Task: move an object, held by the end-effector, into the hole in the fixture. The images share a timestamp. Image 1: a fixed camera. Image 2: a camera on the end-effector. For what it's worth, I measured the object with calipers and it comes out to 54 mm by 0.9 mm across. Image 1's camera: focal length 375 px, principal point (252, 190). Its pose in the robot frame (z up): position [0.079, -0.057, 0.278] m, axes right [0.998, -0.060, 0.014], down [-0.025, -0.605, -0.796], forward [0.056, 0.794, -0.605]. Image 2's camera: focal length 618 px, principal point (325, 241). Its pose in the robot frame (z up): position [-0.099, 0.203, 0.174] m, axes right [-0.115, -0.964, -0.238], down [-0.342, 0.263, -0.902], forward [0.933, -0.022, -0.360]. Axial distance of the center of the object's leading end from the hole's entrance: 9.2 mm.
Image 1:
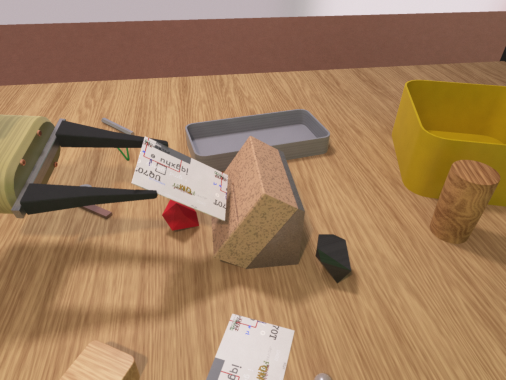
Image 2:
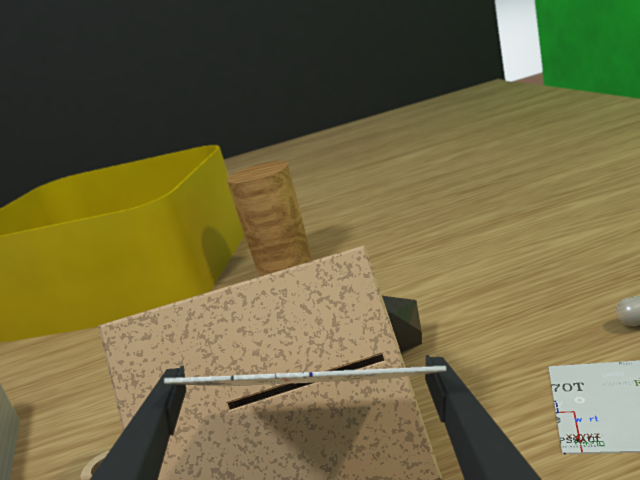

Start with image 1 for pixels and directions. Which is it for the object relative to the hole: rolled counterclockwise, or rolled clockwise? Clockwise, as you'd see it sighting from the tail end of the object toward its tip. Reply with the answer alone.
clockwise

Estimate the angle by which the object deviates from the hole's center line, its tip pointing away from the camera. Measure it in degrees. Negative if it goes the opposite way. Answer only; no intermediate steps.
1

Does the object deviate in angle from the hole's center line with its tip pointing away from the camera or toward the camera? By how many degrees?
away, 1°

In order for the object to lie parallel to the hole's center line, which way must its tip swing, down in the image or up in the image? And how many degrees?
up, 1°
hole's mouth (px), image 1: (234, 200)
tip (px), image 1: (226, 197)
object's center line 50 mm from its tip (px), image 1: (177, 175)
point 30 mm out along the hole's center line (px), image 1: (206, 188)
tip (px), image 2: (306, 381)
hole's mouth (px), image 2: (306, 381)
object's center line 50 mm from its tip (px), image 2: (306, 378)
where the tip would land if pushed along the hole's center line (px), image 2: (306, 381)
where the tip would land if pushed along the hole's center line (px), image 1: (234, 200)
